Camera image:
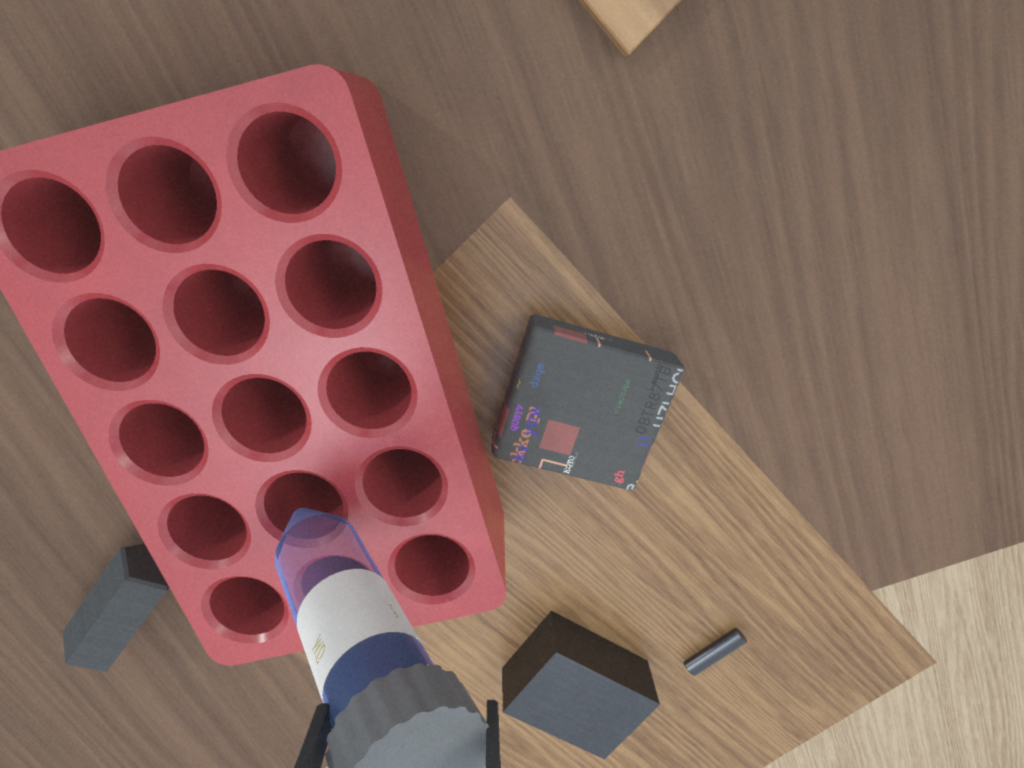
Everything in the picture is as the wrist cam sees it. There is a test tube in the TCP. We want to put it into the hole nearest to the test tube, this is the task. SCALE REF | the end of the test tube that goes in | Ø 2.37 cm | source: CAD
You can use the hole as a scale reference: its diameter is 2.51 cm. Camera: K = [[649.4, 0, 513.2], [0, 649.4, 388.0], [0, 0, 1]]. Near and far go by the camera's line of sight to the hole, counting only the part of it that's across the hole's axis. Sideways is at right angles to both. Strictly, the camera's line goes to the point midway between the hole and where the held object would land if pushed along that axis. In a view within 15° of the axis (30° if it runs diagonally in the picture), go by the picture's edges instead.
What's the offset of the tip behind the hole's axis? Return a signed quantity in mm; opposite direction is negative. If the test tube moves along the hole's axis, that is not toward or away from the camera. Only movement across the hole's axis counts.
1.1

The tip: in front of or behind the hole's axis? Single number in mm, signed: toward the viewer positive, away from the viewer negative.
-1.1

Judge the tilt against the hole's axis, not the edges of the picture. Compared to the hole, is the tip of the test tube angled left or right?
Left.

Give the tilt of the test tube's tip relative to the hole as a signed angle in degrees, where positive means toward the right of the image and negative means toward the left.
-23°

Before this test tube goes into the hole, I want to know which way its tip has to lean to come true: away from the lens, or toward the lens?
Toward the lens

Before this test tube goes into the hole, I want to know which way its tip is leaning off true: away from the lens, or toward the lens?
Away from the lens
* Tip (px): (301, 516)
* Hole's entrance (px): (302, 510)
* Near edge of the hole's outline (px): (316, 479)
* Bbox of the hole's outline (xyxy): [261, 475, 342, 542]
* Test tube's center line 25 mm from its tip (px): (320, 557)
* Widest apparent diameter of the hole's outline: 81 px
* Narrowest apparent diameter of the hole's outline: 66 px
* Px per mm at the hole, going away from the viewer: 2.7
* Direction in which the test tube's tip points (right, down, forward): [-0.49, -0.31, 0.82]
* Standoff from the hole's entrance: 1.5 mm
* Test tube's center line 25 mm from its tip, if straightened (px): (277, 567)
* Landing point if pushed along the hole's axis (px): (302, 513)
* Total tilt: 27°
